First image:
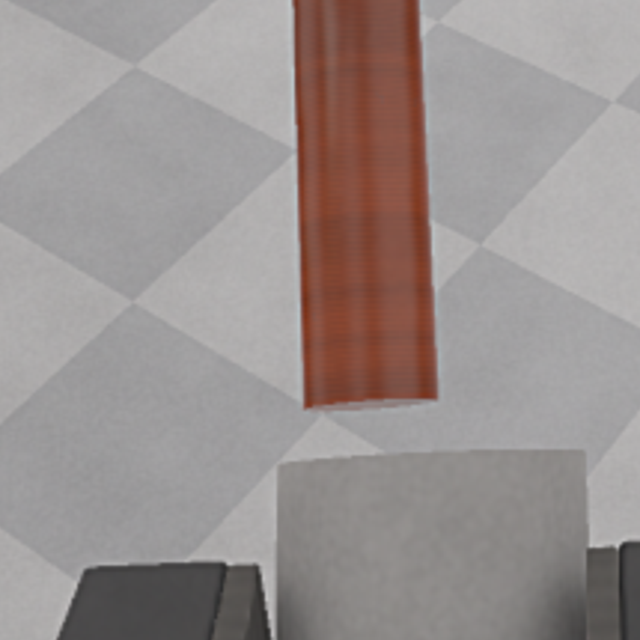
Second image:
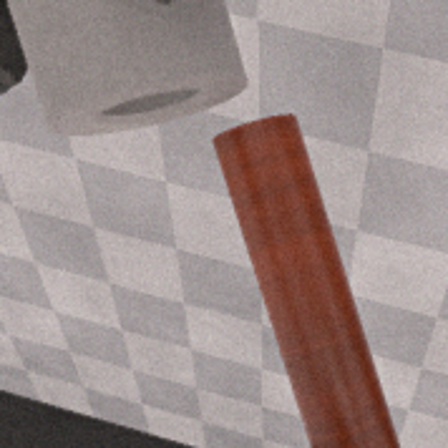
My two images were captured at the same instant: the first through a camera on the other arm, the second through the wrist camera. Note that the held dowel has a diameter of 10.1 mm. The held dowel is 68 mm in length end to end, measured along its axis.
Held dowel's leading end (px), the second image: x=254, y=128
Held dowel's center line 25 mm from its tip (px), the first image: x=359, y=75
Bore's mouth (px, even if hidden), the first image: x=432, y=458
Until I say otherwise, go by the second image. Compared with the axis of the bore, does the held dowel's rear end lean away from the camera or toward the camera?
Toward
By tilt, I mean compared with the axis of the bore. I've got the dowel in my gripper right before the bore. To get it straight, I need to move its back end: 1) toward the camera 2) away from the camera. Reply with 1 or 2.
2
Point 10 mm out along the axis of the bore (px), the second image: x=180, y=197
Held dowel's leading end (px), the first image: x=371, y=405
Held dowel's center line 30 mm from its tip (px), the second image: x=333, y=374
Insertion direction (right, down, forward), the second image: [-0.27, -0.96, -0.08]
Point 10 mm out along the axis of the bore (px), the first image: x=430, y=310
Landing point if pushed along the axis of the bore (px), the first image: x=371, y=466
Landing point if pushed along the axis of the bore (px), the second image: x=243, y=91
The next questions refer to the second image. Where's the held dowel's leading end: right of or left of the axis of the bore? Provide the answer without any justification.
Right
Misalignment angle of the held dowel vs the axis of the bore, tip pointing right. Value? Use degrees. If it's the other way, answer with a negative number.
-1
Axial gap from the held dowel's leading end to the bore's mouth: 4 mm
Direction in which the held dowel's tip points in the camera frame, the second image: [-0.30, -0.95, -0.05]
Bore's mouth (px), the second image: x=152, y=107
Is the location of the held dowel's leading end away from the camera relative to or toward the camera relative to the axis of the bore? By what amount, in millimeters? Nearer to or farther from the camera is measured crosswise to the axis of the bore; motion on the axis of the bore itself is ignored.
Away, 4 mm
